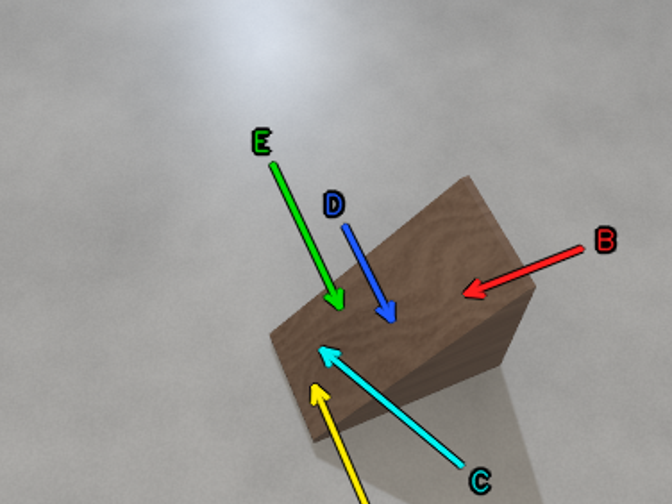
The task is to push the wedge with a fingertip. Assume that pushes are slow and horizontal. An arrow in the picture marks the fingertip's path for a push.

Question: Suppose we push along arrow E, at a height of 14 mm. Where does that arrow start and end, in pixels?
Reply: From (273, 164) to (339, 306)

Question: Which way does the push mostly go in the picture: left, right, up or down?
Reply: down

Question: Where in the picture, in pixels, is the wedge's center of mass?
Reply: (415, 316)

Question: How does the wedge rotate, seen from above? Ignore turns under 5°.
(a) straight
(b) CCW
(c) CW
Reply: b
